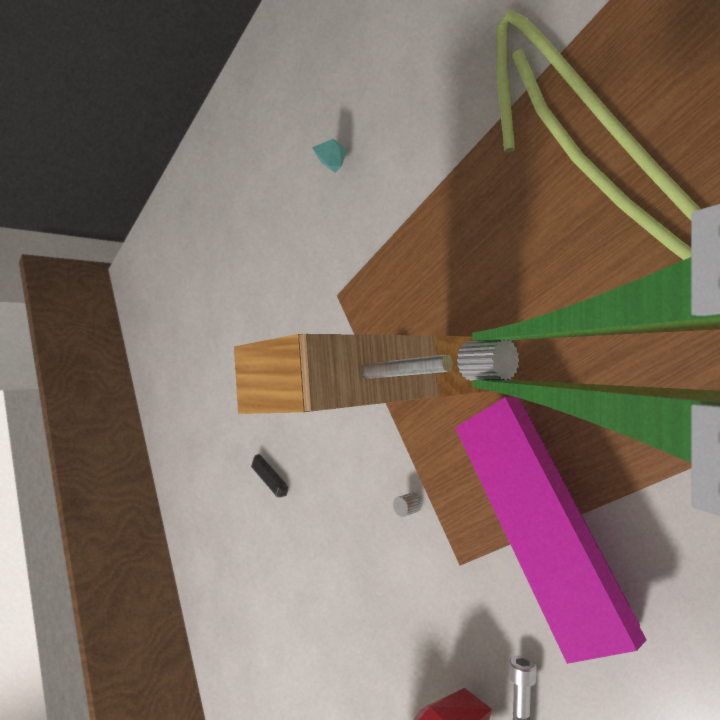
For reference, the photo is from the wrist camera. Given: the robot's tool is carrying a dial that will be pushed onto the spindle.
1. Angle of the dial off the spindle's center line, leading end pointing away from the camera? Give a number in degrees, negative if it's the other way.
8
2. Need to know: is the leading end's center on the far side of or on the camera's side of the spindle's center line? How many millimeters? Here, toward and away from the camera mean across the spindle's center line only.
0.0 mm
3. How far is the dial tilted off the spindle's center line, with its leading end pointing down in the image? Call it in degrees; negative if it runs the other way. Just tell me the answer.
-3
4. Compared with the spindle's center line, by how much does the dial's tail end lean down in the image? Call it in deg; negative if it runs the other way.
3
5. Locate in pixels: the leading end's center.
(470, 360)
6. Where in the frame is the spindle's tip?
(447, 363)
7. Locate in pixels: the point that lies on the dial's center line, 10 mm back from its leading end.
(492, 359)
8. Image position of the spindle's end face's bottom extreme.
(448, 371)
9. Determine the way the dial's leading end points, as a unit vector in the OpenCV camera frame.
[-0.60, 0.03, 0.80]
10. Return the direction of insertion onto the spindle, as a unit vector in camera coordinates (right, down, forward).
[-0.69, 0.09, 0.71]
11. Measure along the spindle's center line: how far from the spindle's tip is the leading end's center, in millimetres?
10.2 mm
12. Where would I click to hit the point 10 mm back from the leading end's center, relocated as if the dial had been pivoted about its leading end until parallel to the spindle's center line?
(494, 358)
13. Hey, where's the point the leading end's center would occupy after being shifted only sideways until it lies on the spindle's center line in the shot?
(470, 360)
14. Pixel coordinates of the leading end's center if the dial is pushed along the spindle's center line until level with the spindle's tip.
(447, 363)
